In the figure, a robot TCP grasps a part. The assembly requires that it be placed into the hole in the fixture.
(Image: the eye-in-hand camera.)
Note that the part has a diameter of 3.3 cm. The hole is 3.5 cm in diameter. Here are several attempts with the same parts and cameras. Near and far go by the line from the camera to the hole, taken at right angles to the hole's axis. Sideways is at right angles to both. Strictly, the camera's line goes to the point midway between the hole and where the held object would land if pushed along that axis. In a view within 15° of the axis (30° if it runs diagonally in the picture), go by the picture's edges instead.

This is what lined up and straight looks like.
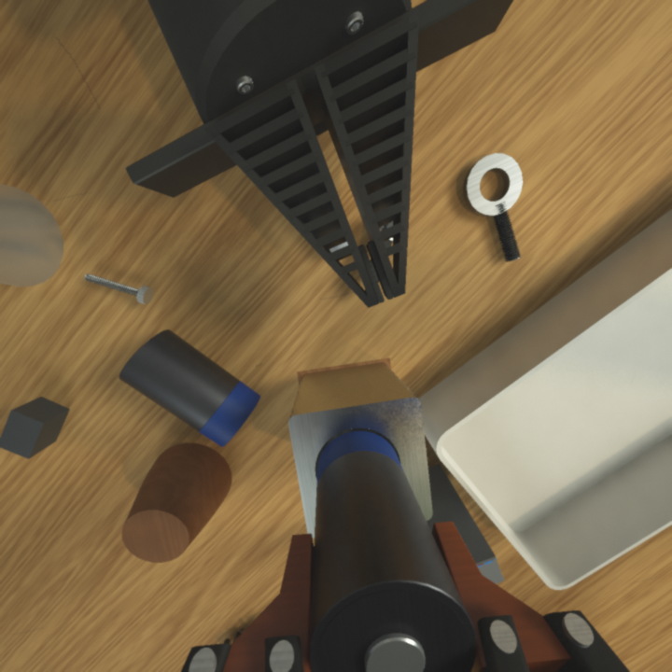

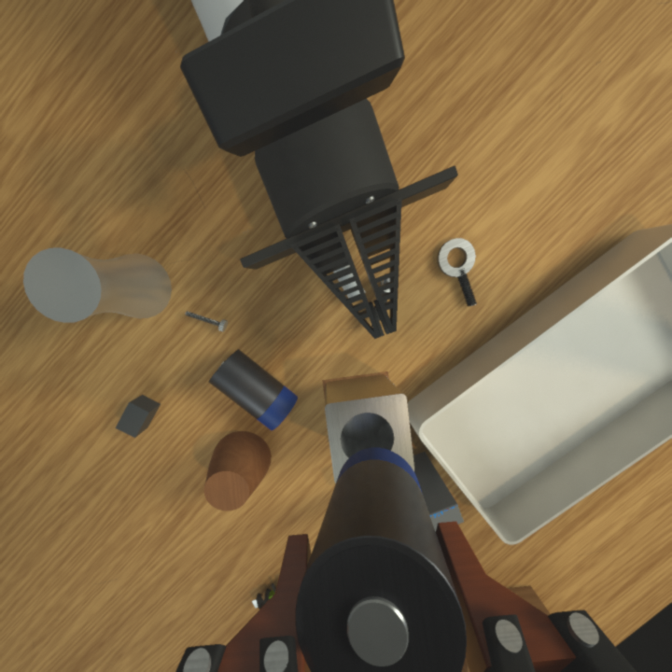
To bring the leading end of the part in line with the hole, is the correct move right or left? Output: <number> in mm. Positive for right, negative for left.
+3
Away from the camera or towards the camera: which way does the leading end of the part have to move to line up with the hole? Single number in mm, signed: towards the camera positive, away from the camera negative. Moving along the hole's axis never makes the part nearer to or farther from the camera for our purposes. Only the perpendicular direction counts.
-11
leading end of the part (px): (377, 489)
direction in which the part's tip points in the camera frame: [0.14, 0.09, 0.99]

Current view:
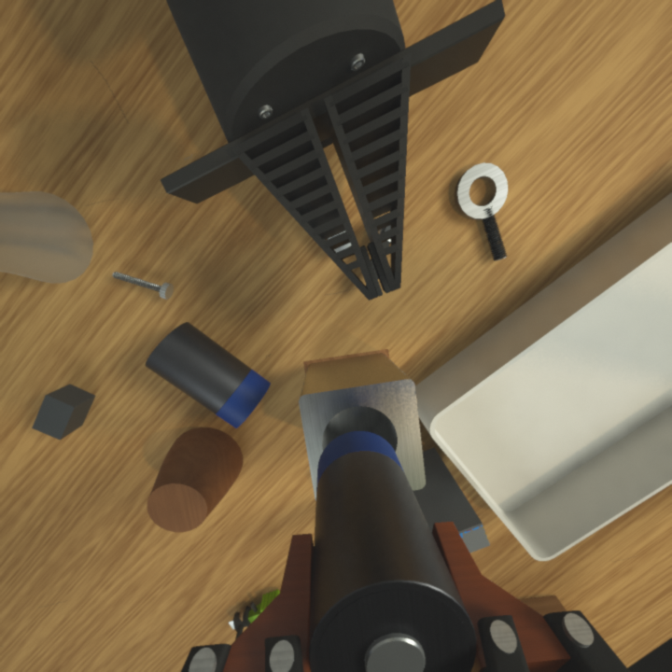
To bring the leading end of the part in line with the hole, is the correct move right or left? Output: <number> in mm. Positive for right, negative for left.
+3
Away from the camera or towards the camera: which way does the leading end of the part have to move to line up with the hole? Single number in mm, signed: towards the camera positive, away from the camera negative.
+2
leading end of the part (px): (358, 469)
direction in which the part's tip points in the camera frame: [-0.04, -0.13, 0.99]

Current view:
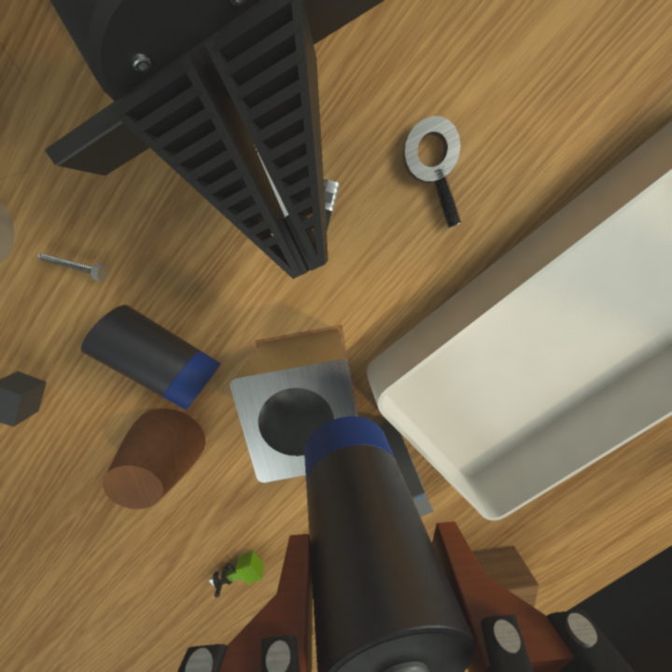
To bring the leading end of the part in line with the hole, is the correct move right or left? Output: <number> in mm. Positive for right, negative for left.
-21
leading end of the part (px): (346, 449)
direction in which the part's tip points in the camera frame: [-0.15, -0.38, 0.91]

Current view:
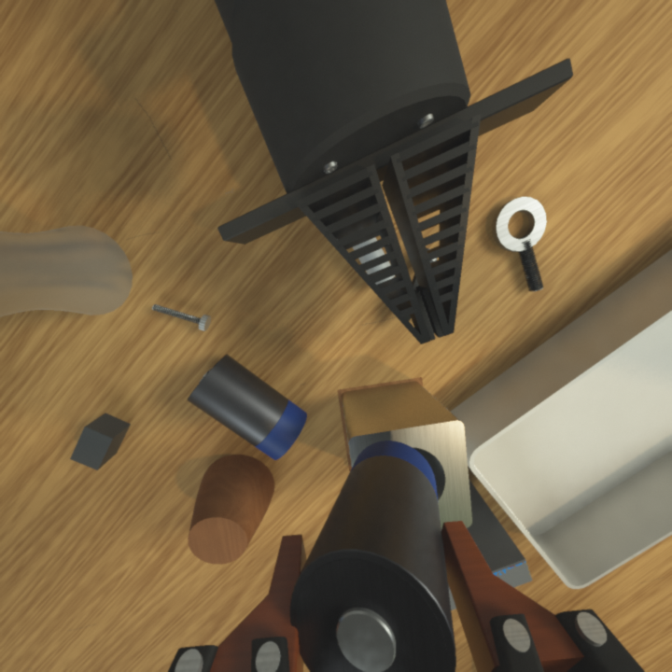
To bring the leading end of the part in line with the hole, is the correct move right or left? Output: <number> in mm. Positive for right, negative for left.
+6
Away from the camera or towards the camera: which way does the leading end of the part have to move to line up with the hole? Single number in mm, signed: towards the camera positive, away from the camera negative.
-15
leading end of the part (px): (392, 481)
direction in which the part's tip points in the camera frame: [0.28, -0.01, 0.96]
